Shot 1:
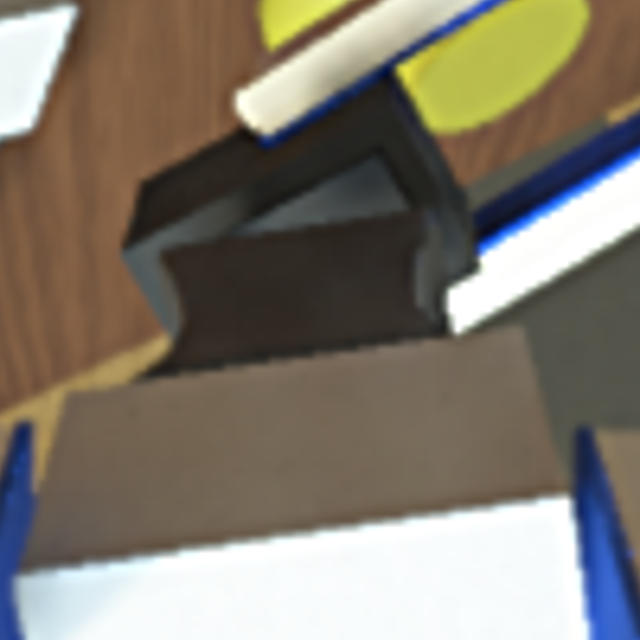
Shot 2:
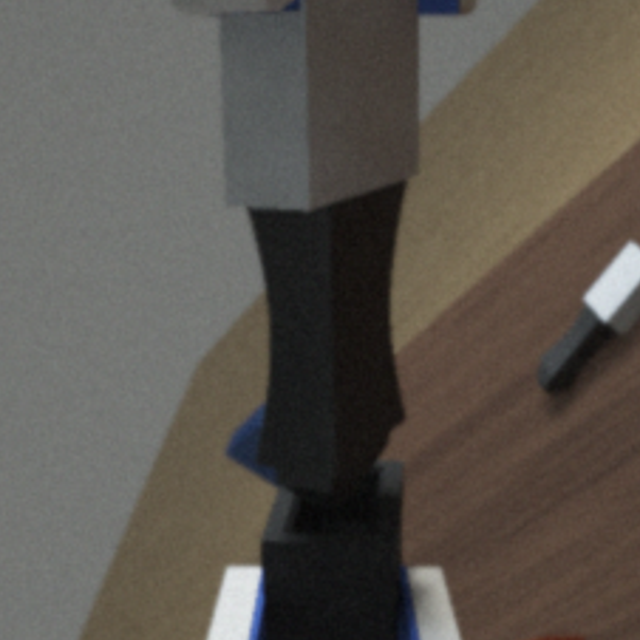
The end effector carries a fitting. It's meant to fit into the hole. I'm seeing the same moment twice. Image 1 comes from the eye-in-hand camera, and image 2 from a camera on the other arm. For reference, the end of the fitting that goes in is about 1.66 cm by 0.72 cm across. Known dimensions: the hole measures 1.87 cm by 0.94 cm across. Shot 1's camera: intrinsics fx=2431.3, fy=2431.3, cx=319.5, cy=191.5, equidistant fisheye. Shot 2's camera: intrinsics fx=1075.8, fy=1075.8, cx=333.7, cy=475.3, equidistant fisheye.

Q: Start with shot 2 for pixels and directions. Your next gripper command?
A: Turn the fitting 20 degrees counterclockwise, as seen from its tail end. Then push it straight in.
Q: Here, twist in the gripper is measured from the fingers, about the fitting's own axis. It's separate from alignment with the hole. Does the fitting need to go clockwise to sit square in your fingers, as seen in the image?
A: Yes
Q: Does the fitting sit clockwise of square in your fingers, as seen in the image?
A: No
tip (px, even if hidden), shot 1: (306, 265)
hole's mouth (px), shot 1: (302, 263)
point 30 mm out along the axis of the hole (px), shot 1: (300, 387)
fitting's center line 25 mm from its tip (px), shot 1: (305, 366)
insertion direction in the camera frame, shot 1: [0.00, -0.25, 0.97]
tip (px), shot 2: (335, 497)
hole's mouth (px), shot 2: (337, 497)
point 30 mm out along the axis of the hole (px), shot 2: (333, 257)
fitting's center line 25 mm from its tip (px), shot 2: (332, 298)
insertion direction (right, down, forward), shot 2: [0.01, 0.92, 0.40]
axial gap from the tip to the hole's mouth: 0.02 cm
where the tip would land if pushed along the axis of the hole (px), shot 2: (335, 498)
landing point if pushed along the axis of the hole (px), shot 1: (306, 265)
